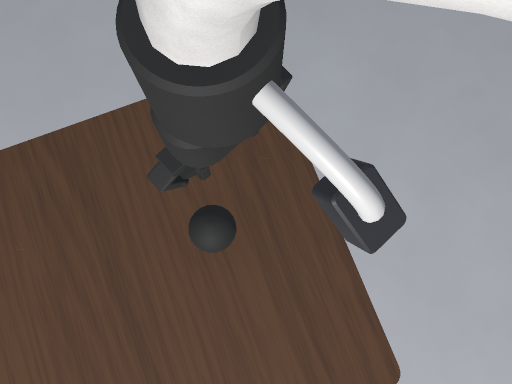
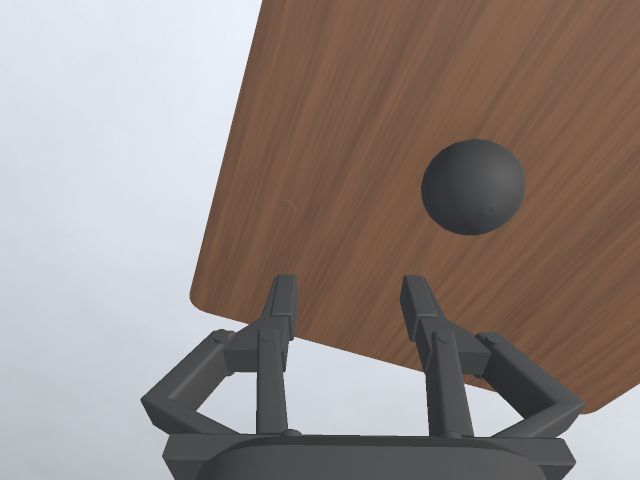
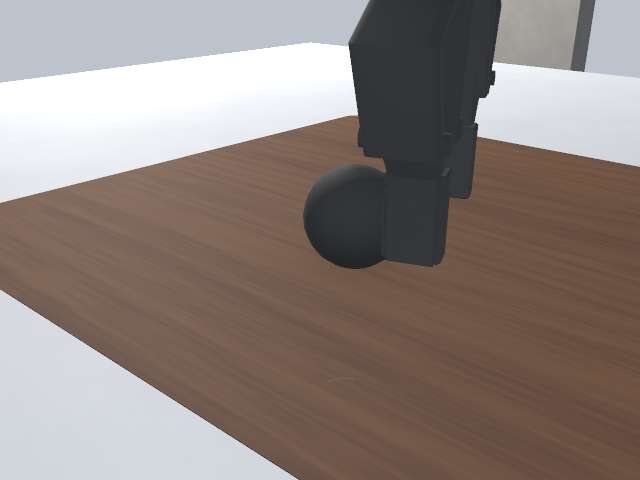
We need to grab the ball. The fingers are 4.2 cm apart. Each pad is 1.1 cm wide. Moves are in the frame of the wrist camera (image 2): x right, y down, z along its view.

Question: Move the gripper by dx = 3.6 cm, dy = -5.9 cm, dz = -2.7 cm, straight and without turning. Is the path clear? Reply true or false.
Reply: false
